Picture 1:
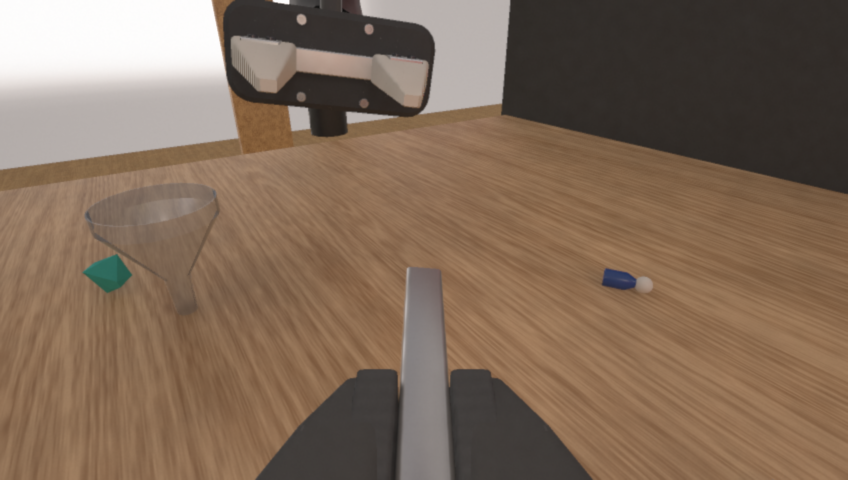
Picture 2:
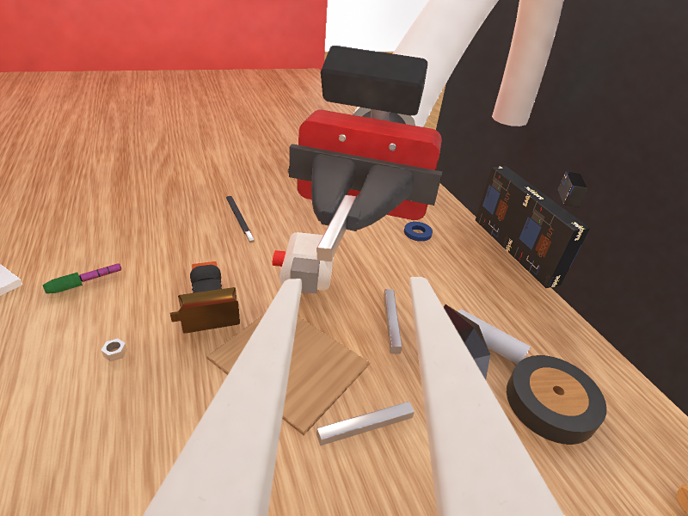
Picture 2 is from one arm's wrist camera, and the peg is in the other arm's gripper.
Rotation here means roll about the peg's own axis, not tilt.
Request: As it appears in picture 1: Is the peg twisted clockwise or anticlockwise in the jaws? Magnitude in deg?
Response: 6 degrees clockwise

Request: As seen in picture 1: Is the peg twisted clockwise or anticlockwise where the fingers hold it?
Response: Clockwise

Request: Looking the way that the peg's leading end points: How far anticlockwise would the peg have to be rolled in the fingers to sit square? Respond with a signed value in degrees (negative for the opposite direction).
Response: 6

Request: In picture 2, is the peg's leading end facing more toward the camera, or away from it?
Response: Toward

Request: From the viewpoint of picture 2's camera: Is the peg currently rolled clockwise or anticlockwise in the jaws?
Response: Anticlockwise
